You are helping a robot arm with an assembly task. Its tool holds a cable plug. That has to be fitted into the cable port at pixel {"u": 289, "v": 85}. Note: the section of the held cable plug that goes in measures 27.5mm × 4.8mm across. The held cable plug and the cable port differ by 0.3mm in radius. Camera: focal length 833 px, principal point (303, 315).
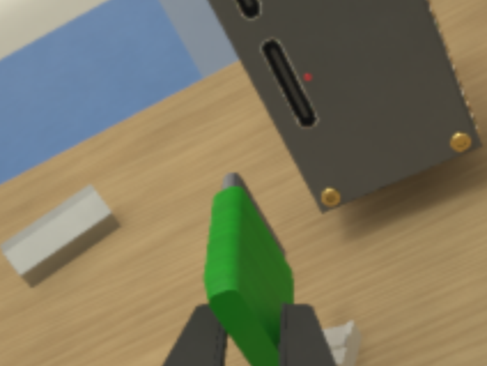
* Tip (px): (255, 217)
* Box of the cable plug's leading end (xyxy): [219, 169, 288, 262]
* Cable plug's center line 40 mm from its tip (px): (251, 315)
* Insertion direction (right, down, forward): [0.00, -0.60, 0.80]
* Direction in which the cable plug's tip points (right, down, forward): [-0.03, -0.61, 0.80]
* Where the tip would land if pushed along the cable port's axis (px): (262, 133)

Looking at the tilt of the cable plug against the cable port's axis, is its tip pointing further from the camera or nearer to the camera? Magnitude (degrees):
0 deg

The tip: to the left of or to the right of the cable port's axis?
Left

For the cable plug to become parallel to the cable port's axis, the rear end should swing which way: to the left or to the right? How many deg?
Left, 1 deg

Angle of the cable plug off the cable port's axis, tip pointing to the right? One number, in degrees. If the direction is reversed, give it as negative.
-1

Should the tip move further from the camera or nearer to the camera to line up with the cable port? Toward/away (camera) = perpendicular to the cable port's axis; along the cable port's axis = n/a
Nearer

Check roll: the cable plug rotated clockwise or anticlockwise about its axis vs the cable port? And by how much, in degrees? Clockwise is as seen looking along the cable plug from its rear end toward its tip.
0 deg

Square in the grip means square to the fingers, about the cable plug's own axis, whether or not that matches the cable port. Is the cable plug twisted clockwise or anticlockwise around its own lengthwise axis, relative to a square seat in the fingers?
Anticlockwise
